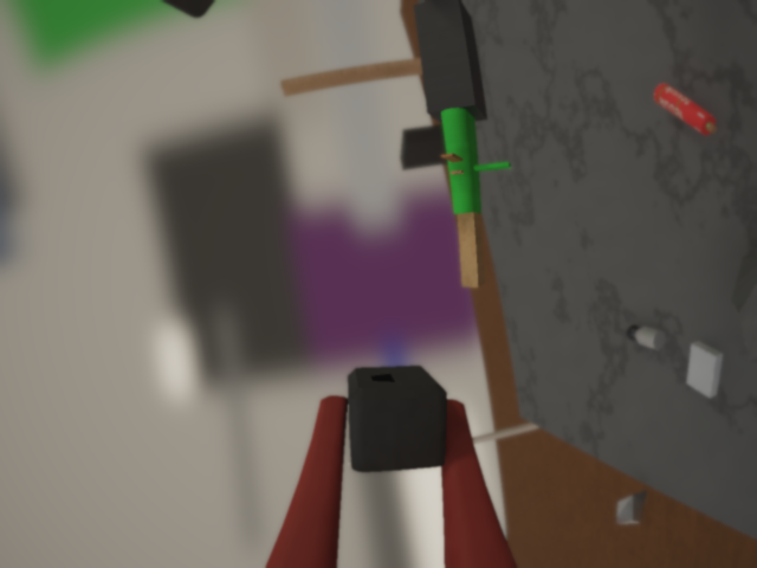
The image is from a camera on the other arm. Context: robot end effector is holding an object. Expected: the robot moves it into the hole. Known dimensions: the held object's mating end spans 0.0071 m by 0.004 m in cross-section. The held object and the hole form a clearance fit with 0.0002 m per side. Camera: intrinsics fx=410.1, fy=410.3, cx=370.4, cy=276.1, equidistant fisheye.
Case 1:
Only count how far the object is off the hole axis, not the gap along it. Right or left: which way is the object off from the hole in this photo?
It's off to the right.
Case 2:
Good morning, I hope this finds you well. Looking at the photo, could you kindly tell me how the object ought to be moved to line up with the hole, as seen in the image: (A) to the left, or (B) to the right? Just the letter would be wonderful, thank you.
A
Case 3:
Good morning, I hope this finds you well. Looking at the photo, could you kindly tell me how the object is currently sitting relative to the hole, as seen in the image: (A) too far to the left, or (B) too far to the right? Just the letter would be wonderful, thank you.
B
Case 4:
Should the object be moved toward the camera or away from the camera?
toward the camera
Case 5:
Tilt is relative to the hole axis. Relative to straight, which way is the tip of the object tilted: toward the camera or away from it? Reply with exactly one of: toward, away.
away
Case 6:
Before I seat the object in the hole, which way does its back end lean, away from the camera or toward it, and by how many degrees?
Toward the camera, by 5.5 degrees.
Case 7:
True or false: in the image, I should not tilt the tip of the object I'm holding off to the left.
False
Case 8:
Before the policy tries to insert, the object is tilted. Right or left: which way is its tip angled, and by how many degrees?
Right, 2.7 degrees
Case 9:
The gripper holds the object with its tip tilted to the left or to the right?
The tip is tilted to the right.
